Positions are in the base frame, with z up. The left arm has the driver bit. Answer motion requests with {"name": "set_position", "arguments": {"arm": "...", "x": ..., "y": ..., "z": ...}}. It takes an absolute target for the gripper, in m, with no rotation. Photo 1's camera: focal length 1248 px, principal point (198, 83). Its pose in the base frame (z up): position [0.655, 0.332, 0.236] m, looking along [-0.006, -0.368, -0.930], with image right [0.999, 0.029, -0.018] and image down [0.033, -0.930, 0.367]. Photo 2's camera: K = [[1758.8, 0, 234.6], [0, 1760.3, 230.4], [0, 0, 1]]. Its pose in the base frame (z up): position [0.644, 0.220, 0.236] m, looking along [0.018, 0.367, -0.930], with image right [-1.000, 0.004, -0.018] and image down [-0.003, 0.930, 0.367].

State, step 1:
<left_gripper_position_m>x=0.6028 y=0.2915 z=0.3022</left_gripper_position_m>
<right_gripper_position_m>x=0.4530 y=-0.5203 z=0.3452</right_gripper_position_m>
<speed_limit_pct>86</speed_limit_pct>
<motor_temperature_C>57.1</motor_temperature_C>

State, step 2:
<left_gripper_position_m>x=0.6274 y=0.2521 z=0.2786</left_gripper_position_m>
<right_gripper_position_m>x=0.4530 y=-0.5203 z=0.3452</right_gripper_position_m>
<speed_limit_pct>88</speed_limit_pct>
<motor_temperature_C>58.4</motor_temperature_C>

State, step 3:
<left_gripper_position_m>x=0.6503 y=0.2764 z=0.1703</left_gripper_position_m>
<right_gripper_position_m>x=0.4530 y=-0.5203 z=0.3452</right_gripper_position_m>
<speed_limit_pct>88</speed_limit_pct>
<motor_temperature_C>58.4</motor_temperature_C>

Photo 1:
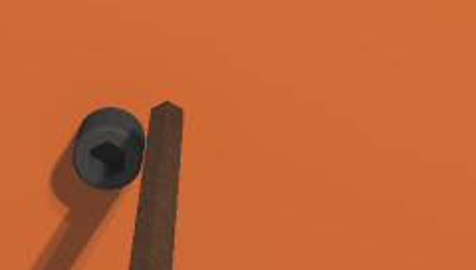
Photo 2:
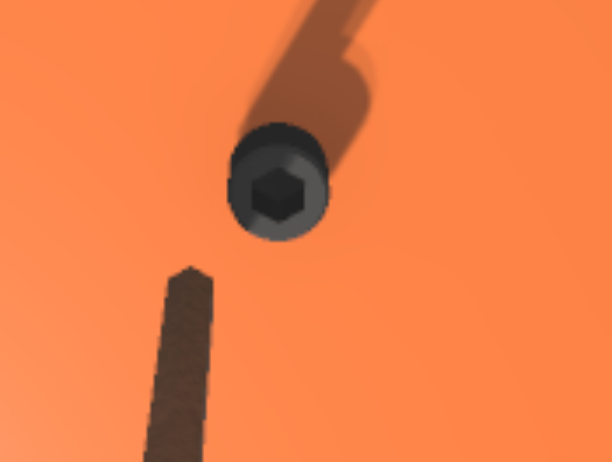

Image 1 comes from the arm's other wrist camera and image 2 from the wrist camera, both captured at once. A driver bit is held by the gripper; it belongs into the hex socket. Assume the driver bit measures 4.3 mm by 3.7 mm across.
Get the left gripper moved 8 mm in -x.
{"name": "set_position", "arguments": {"arm": "left", "x": 0.6423, "y": 0.2764, "z": 0.1703}}
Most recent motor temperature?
58.4 C
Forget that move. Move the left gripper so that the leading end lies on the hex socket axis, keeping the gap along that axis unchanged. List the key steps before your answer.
Now at x=0.6503 y=0.2764 z=0.1703
Move by x=-0.0070 y=-0.0070 z=0.0000
x: 0.6503 - 0.0070 = 0.6433
y: 0.2764 - 0.0070 = 0.2694
z: 0.1703 + 0.0000 = 0.1703
=> {"name": "set_position", "arguments": {"arm": "left", "x": 0.6433, "y": 0.2694, "z": 0.1703}}
